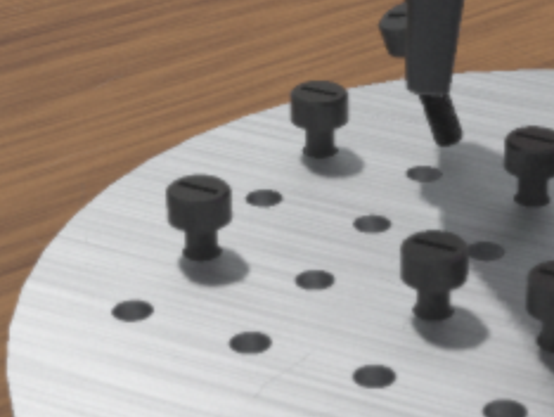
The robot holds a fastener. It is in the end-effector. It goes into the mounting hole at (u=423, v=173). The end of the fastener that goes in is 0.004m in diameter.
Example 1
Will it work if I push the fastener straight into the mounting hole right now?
No. Swing the fastener's tail end 18.0 deg right and 6.2 deg to the far side, pivoting on its tip. Move the fastener 3.2 mm left and 6.0 mm to the near side. Then guide it straight in.
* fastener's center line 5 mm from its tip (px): (438, 107)
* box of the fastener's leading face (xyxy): [434, 130, 464, 148]
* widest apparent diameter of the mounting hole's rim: 37 px
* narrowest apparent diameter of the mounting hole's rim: 17 px
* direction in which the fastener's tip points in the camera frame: [0.28, 0.74, 0.61]
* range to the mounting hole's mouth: 22.6 cm
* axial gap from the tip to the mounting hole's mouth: 2.1 mm
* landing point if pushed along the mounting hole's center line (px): (449, 153)
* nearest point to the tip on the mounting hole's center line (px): (424, 159)
